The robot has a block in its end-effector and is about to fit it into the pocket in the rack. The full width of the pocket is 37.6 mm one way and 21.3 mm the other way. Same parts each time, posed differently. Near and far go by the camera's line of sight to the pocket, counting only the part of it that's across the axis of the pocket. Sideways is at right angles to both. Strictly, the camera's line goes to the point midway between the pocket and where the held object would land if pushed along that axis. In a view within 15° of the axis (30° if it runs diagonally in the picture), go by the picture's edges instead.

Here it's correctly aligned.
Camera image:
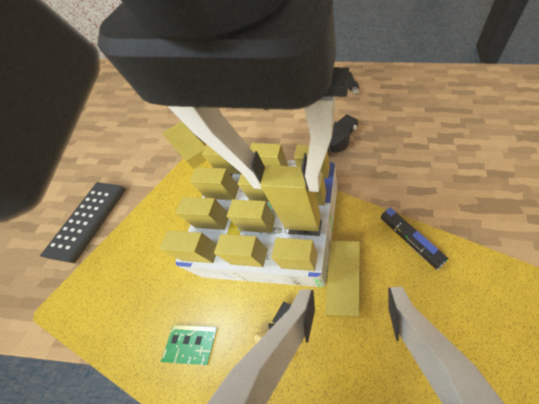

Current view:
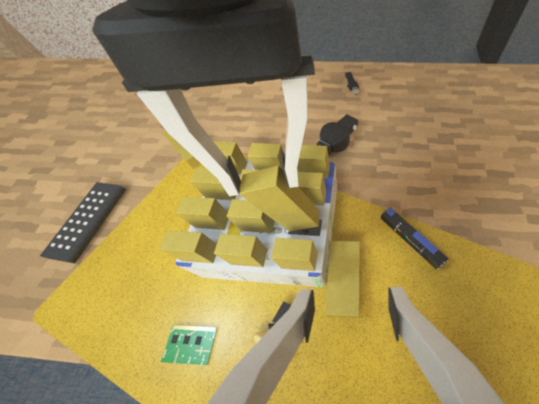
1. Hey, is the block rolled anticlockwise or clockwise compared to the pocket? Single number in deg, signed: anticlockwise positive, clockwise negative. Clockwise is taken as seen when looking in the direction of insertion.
6
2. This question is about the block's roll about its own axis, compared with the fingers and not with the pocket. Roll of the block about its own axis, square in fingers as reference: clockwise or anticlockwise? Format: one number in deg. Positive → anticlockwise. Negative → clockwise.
-10
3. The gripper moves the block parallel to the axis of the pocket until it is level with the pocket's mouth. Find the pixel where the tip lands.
(305, 223)
